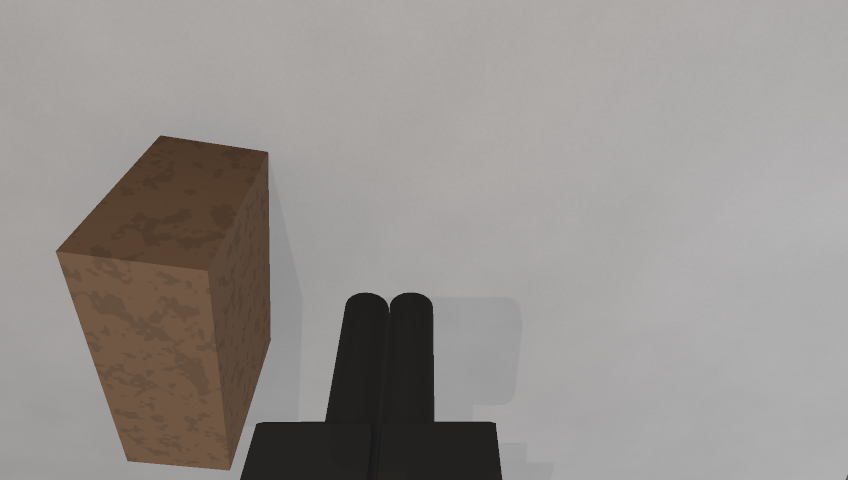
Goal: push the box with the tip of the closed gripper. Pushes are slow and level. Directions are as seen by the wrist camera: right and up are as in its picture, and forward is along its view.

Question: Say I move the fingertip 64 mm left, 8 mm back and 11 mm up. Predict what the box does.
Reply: It slides, and turns counterclockwise by about 55° (seen from above).

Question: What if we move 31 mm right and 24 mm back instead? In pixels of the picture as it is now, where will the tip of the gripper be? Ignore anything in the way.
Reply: (533, 334)

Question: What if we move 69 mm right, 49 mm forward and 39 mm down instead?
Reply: (600, 409)

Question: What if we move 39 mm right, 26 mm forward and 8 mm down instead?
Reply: (526, 330)

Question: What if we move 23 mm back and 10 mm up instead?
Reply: (382, 284)

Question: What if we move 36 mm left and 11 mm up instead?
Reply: (245, 274)
